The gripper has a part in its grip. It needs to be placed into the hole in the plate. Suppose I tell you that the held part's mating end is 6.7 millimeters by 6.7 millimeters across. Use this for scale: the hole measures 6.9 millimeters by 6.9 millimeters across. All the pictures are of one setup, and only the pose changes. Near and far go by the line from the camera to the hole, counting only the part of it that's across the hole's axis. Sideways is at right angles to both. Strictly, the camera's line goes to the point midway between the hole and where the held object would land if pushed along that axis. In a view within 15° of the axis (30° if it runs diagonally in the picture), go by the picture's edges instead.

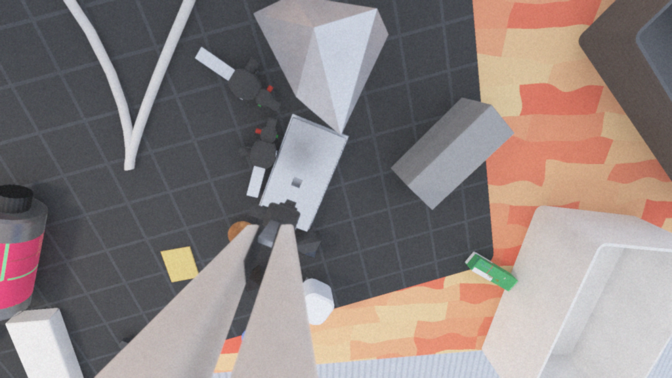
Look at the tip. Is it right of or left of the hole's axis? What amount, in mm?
0 mm

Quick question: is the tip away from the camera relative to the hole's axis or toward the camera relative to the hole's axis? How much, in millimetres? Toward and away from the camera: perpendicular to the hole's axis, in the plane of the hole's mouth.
0 mm
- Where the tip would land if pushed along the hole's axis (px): [296, 182]

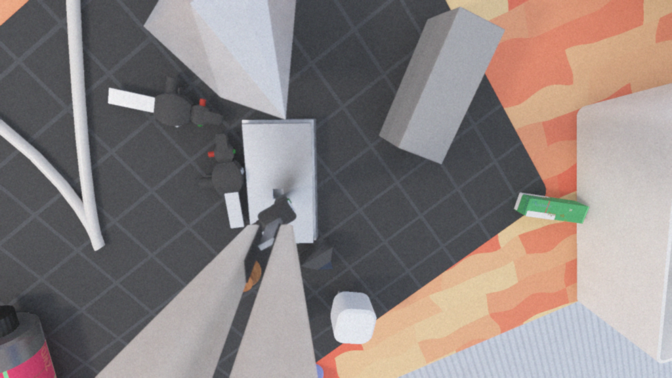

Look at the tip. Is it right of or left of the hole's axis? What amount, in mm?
Right, 4 mm

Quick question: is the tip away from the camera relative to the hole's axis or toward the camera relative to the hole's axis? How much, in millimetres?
0 mm

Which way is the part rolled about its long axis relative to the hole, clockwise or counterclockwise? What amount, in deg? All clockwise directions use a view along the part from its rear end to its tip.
Counterclockwise, 29.7°

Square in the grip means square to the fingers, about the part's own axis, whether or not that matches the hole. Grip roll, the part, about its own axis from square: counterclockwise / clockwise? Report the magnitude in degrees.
Counterclockwise, 29.7°
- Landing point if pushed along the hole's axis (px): [284, 196]

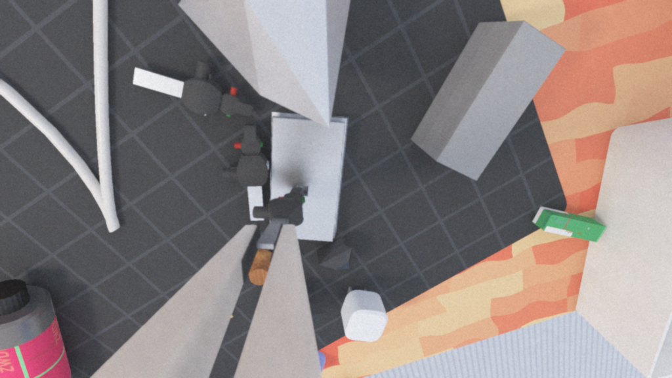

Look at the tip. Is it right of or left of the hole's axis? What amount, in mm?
Left, 2 mm

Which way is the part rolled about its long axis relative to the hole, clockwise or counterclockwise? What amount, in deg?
Counterclockwise, 7.2°

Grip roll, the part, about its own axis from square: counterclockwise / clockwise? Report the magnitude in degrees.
Counterclockwise, 2.0°
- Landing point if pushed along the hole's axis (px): [299, 190]

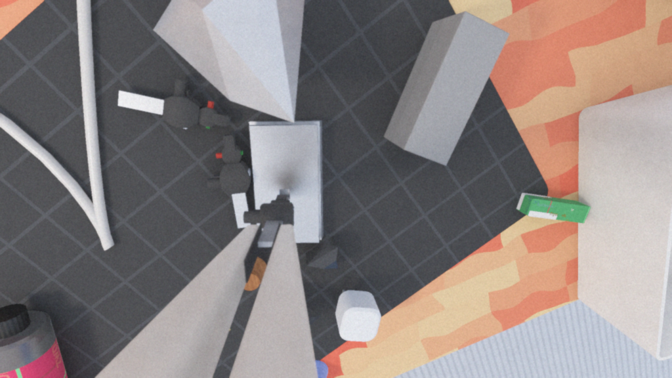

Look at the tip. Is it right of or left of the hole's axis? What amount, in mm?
0 mm

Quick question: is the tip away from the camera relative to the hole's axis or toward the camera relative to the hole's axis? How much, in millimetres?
0 mm

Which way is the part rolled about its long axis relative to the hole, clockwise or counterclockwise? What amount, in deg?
0.0°

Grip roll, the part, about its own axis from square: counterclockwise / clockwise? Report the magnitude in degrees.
0.0°
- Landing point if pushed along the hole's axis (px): [284, 194]
